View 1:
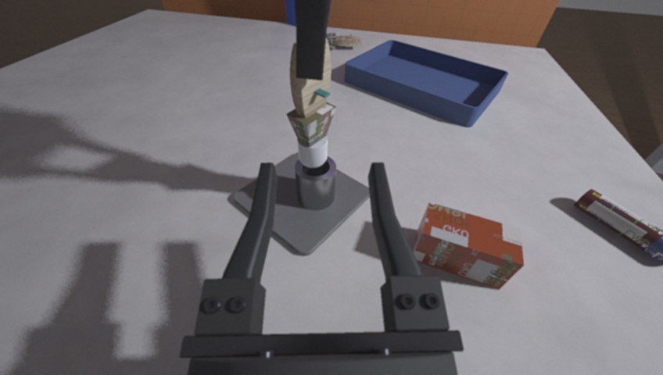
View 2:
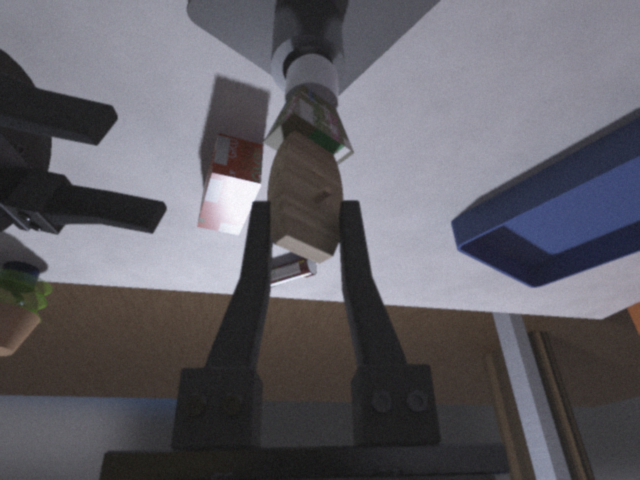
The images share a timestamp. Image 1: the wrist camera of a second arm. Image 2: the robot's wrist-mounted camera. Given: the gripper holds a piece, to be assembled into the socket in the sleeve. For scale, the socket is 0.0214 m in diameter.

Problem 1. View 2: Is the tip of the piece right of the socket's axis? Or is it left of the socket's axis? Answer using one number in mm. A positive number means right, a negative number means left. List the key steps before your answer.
Tip at [312, 73], socket at [308, 70]
Gap along the axis ≈ 5.4 mm
Pushed straight in, it lands at [312, 65]
Its miss has a component of 4.4 px right
Scale that way ≈ 2.42 px/mm
Offset = 4.4 / 2.42 = 1.8 mm
=> 1.8
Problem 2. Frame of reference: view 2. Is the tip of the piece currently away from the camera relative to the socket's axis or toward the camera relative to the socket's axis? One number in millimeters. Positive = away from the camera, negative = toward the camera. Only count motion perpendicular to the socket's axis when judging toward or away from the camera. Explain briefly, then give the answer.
View 2: tip at [312, 73], socket at [308, 70]
View 1: tip at [312, 159], socket at [315, 166]
Let g be the gap along the axis, d the offset away from view 2's camera, and s the offset to the right in view 2
s ≈ 1.8 mm
In view 2 it looks 1.4 mm out along the axis: 0.58 g + 0.82 d - 0.01 s = 1.4
In view 1 it looks 5.3 mm out along the axis: 0.75 g - 0.03 d + 0.66 s = 5.3
Solving: g = 5.4 mm, d = -2.1 mm
=> -2.1
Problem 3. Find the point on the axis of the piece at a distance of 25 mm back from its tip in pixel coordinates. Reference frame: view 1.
[312, 131]
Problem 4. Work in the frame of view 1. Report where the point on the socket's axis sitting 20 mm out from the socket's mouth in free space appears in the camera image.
[315, 144]
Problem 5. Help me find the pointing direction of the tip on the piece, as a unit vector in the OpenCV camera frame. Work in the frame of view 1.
[-0.03, 0.67, 0.74]
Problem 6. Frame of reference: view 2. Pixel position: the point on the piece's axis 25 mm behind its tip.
[310, 116]
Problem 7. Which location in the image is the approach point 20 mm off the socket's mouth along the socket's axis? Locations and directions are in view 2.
[308, 102]
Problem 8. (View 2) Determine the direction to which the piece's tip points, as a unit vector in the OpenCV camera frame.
[0.02, -0.84, 0.54]
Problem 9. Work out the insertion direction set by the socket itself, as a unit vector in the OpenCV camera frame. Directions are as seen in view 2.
[-0.02, -0.84, 0.54]
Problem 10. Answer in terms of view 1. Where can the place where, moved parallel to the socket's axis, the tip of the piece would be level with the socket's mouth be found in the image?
[312, 164]
